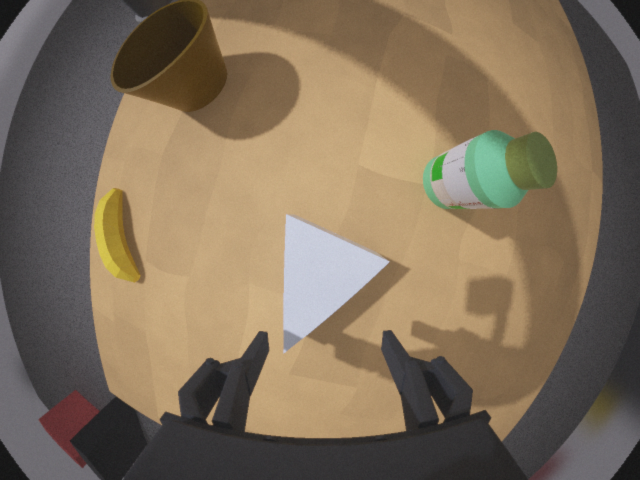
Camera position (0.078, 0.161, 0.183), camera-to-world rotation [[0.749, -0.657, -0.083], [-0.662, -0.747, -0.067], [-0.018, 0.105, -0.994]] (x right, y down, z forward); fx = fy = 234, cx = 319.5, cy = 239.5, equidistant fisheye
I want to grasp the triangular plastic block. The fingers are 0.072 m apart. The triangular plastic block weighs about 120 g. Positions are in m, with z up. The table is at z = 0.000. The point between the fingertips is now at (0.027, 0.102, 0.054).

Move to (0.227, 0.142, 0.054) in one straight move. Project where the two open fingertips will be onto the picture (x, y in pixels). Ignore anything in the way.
(454, 94) and (524, 116)

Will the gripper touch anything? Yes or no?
Yes
